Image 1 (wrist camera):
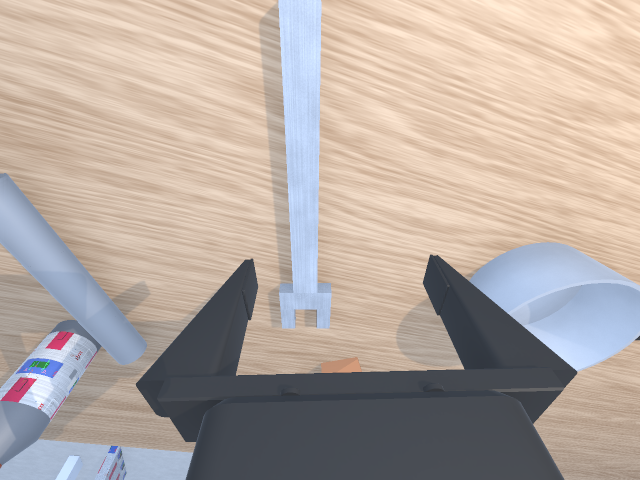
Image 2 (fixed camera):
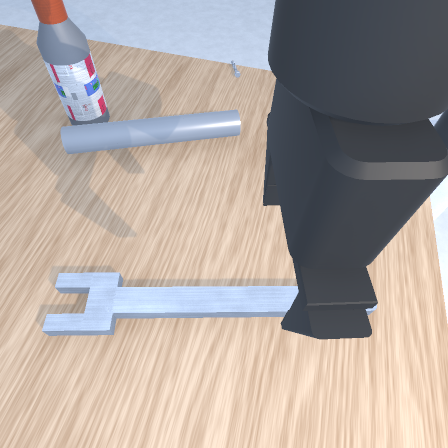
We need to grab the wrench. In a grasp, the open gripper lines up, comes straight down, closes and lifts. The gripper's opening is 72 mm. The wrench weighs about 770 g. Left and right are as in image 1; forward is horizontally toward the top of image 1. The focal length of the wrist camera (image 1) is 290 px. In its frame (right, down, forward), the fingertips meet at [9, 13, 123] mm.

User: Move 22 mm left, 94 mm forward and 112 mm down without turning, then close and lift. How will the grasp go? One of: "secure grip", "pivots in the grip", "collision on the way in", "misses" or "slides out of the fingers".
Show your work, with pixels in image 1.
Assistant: Open fingertips: [226, 10] and [356, 8]
Their height above the table: 9 mm
Way in: clear.
The fingers overlap it by 4 mm from their tips.
Width at the pads: 22 mm
Once gripped, the pads press on it head-on.
Weight: about 770 g
Center of mass: [304, 225], 144 mm horizontally from the middle of where it's gripped
That's more twist than the pads can resist.
Answer: pivots in the grip
